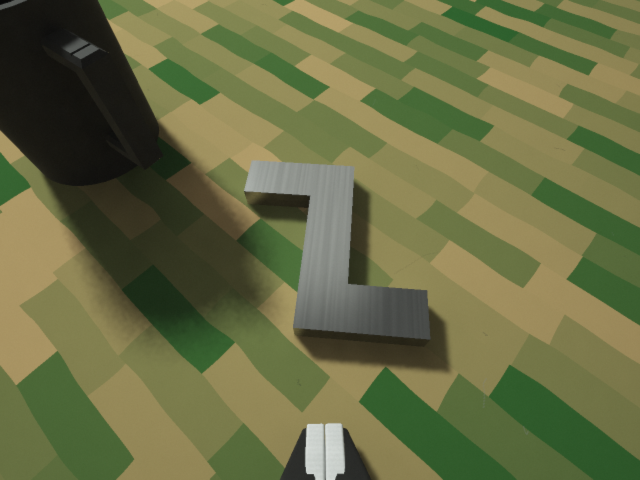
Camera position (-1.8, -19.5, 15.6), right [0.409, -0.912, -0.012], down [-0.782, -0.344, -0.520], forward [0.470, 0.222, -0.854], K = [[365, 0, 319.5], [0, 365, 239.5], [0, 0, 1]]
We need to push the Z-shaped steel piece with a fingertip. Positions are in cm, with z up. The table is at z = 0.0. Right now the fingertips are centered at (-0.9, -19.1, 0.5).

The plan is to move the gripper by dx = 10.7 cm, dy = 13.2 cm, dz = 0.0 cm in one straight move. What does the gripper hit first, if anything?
The Z-shaped steel piece
